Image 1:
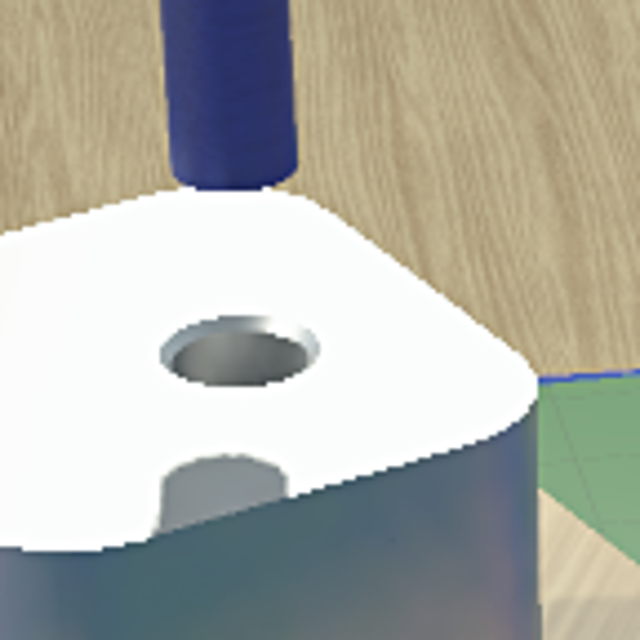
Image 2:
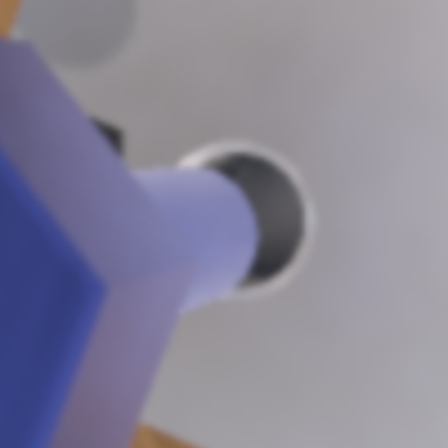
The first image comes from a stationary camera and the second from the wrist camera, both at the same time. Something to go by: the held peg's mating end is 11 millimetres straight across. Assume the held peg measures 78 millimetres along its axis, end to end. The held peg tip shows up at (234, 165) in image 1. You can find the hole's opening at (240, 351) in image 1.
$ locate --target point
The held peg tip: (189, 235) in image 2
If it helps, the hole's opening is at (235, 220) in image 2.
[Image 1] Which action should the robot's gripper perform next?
It's lined up and straight, so slide it straight in.
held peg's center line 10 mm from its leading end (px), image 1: (227, 57)
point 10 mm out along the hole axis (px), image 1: (234, 246)
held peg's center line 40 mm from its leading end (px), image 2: (47, 269)
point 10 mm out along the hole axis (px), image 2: (211, 227)
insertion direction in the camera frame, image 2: [0.27, 0.01, 0.96]
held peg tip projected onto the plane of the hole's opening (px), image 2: (232, 223)
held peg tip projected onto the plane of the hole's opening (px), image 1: (243, 350)
